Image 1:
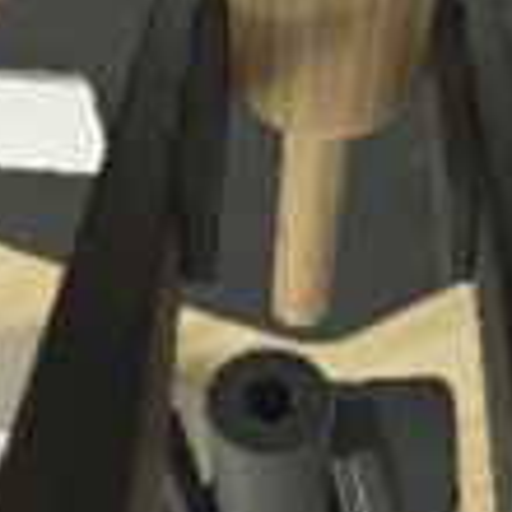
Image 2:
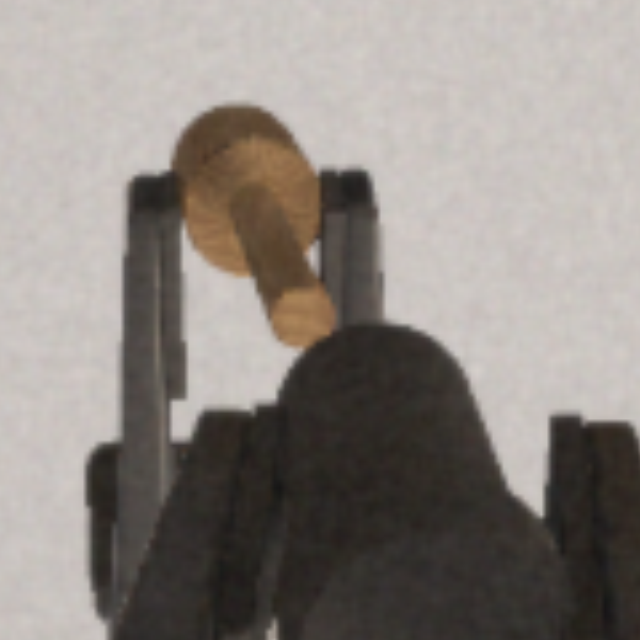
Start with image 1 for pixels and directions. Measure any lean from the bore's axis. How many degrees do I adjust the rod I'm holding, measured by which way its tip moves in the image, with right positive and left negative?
3°
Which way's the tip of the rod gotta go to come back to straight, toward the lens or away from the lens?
Toward
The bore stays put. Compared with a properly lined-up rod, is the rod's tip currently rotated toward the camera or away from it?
The tip is rotated 6° away from the camera.
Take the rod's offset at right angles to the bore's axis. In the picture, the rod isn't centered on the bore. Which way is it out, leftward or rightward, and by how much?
Rightward, 4 mm
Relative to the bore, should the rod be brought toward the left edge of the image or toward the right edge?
It should be brought toward the left edge.
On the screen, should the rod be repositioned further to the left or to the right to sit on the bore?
It should be repositioned further to the left.
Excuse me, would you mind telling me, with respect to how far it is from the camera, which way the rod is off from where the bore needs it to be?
Too near the camera
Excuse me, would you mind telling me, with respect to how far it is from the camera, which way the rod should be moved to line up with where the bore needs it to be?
Farther from the camera
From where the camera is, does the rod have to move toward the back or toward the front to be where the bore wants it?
back
